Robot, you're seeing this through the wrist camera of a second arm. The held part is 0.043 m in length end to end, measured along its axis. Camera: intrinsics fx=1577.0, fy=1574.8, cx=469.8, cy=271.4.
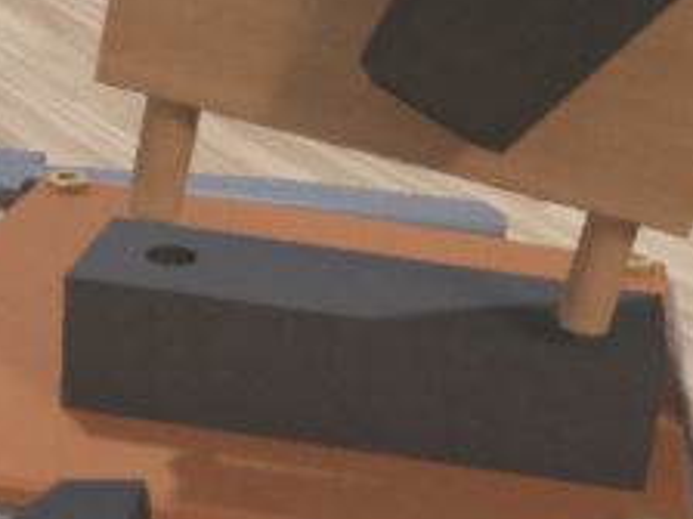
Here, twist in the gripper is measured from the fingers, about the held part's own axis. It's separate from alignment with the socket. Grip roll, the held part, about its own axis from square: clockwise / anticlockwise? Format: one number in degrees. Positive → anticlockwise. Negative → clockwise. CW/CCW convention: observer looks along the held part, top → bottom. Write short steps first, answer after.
Across its bottom, its midline runs from (127, 207) to (605, 333)
Square in the fingers, that would run from (118, 235) to (592, 302)
So it's rolled about 18° clockwise
=> -18
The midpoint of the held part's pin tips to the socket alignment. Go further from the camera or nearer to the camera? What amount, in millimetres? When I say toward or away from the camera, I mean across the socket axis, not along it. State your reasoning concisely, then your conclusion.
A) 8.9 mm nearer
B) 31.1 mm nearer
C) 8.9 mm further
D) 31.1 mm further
Bottom at (367, 270), socket at (376, 285)
Gap along the axis ≈ 5.4 mm
Pushed straight in, it lands at (362, 316)
Its miss has a component of 32.3 px nearer to the camera
Scale that way ≈ 3.63 px/mm
Offset = 32.3 / 3.63 = 8.9 mm
=> C
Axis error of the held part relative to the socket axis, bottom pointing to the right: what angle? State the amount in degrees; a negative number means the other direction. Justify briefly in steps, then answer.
Bottom at (367, 270)
10 mm back along its center line: (388, 185)
If it were straight, that would be at (376, 184)
The difference has a component of 12.3 px to the right
At about 9.48 px/mm, that's 12.3 / 9.48 = 1.3 mm
Its top leans asin(1.3 / 10) = 7° that way, so its bottom points to the left
=> -7
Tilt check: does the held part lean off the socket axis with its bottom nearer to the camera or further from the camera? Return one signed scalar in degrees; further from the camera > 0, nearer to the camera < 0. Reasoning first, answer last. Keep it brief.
Bottom at (367, 270)
10 mm back along its center line: (388, 185)
If it were straight, that would be at (376, 184)
The difference has a component of 1.0 px further from the camera
At about 3.2 px/mm, that's 1.0 / 3.2 = 0.3 mm
Its top leans asin(0.3 / 10) = 2° that way, so its bottom points nearer to the camera
=> -2
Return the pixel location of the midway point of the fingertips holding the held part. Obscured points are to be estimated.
(402, 80)
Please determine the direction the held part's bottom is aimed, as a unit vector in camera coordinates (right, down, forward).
[-0.25, 0.91, 0.34]
